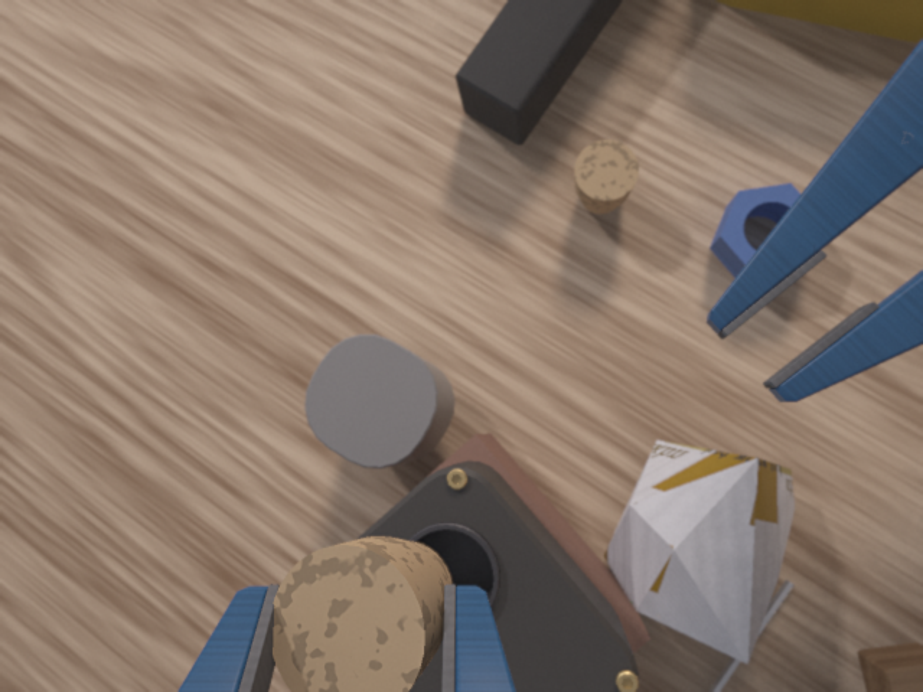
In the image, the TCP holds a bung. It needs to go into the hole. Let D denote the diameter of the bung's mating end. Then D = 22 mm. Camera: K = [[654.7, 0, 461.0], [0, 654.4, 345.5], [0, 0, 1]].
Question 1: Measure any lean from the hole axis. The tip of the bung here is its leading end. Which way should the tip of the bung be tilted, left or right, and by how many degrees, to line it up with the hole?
Left, 7.9 degrees
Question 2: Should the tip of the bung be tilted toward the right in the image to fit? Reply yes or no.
no
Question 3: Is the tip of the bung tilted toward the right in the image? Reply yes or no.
yes
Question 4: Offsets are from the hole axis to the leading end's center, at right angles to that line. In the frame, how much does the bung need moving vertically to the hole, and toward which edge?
7.6 mm, toward the bottom edge
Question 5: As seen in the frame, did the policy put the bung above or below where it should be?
Above
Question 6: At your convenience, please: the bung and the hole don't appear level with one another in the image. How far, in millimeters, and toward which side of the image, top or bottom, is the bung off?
Toward the top, 7.6 mm
